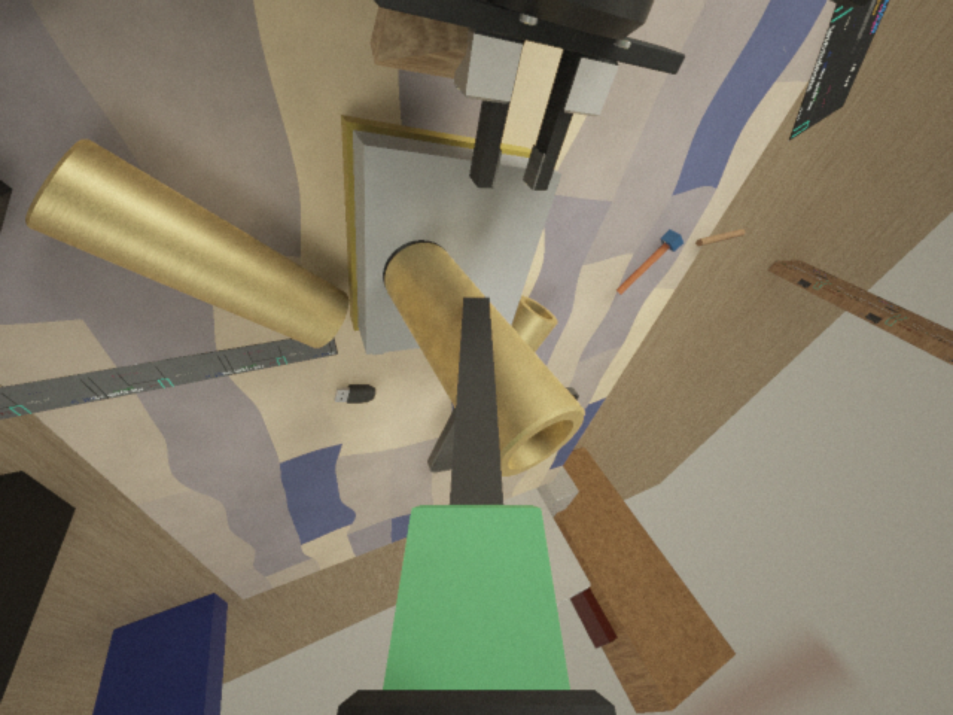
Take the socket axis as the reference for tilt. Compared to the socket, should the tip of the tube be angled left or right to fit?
Right.
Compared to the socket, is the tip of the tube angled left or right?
Left.
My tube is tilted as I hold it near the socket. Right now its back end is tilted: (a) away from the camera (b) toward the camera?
a
